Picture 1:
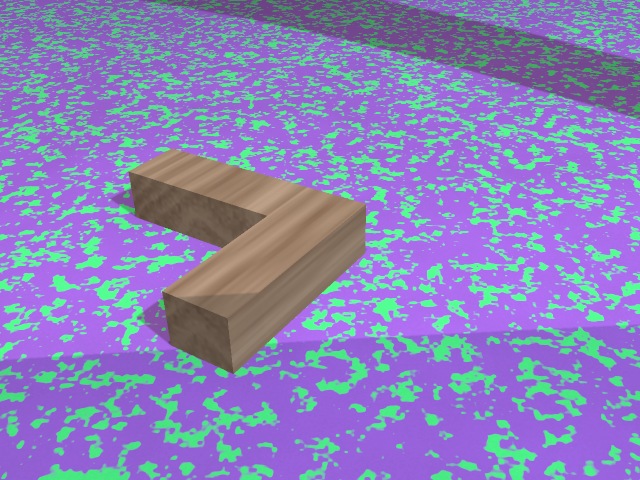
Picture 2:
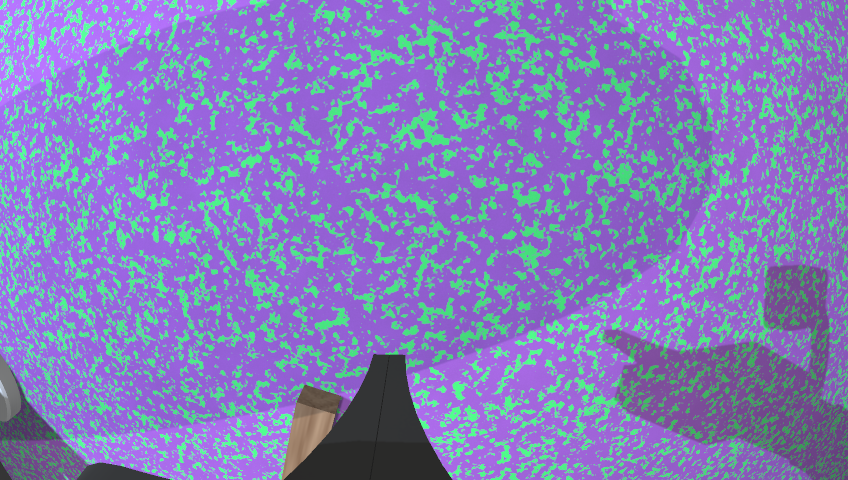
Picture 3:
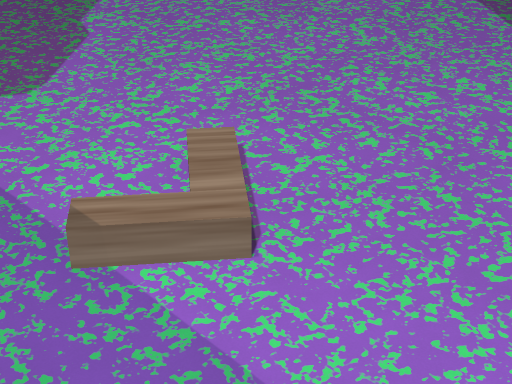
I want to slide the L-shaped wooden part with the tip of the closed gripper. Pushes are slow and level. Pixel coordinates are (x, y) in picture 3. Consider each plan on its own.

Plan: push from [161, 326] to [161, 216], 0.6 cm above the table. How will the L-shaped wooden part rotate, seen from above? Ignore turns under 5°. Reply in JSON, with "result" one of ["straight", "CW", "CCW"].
{"result": "CW"}

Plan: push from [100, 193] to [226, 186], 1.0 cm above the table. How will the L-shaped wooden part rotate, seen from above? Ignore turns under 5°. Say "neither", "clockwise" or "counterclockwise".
clockwise

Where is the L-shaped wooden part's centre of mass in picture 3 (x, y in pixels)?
[187, 201]

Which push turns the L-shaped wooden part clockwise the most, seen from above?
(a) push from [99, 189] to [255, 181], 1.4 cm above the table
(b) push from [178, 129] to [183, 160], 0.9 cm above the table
(a)

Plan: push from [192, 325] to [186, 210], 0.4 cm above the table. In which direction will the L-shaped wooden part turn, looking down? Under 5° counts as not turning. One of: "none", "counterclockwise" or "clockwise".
none
